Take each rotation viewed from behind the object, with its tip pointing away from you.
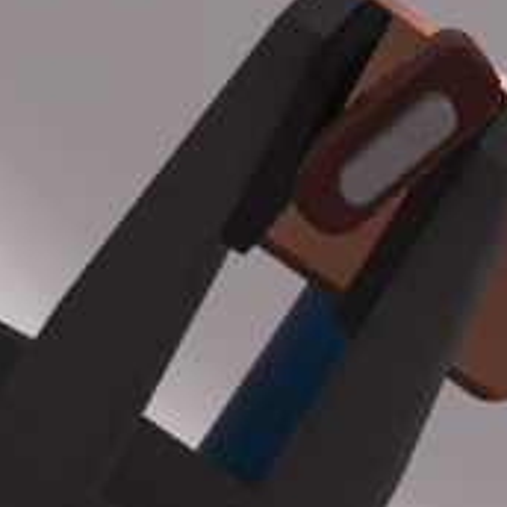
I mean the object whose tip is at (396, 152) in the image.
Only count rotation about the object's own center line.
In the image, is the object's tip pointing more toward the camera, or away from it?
toward
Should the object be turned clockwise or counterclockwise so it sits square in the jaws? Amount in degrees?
clockwise, 14 degrees
